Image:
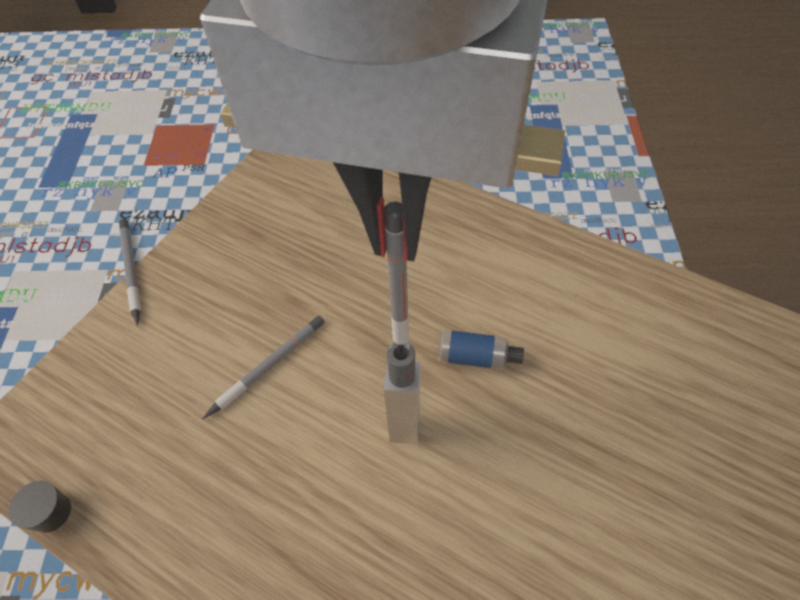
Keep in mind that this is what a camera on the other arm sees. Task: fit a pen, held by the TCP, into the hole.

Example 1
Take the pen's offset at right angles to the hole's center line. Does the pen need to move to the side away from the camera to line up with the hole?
No
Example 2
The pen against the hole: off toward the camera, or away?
away
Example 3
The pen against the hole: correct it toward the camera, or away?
toward the camera
